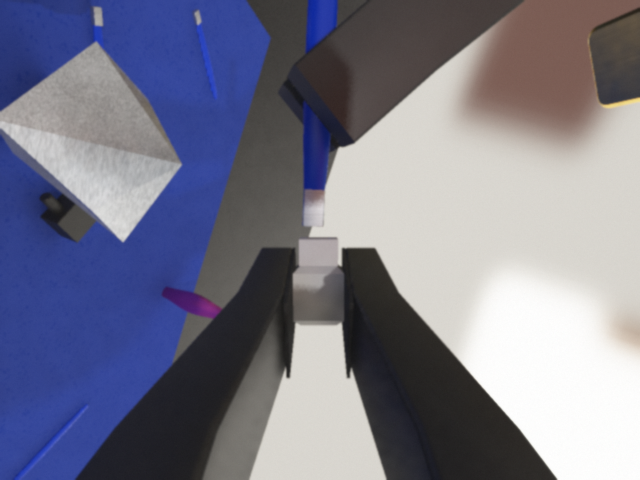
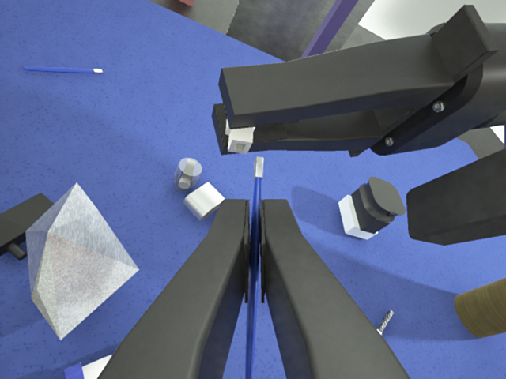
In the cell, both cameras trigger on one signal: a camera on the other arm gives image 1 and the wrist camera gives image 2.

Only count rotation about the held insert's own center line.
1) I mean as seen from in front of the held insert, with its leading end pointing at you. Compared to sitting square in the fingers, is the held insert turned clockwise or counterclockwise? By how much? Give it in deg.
counterclockwise, 13 degrees
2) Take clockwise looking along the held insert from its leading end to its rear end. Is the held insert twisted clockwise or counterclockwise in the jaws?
counterclockwise
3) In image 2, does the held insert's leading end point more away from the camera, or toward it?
away
